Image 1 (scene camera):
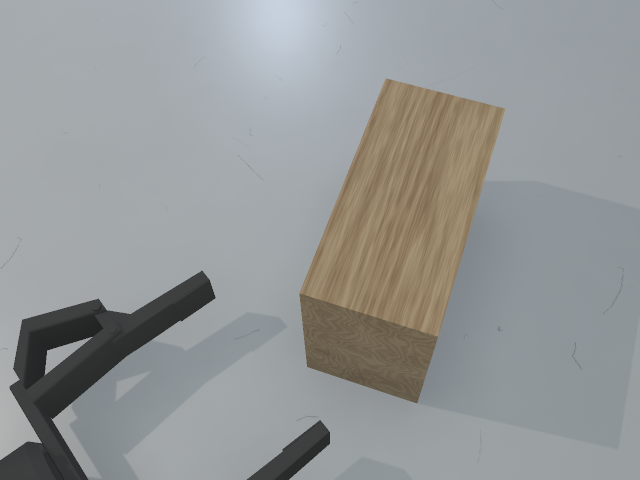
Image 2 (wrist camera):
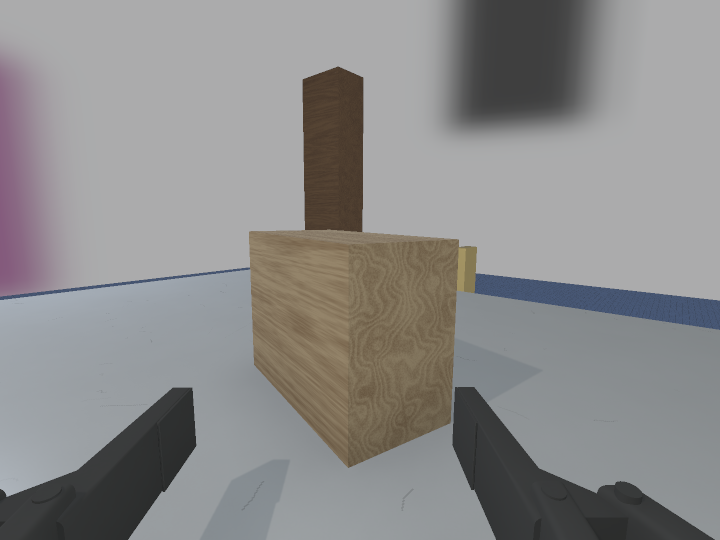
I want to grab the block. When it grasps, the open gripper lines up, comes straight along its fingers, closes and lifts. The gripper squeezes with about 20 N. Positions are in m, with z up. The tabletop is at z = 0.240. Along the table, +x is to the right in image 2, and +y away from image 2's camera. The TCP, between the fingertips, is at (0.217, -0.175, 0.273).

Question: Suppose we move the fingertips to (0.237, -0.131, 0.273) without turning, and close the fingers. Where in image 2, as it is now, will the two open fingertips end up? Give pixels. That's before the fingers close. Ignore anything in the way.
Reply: (280, 365) and (472, 365)

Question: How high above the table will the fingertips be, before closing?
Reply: 0.033 m

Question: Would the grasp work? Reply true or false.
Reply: false

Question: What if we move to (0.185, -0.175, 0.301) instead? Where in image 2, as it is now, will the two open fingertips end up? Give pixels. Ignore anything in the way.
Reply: (92, 336) and (361, 336)

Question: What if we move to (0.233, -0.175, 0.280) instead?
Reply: (239, 400) and (500, 399)

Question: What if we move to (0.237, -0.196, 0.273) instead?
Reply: (231, 459) and (542, 458)

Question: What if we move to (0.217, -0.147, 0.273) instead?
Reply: (224, 380) and (436, 380)
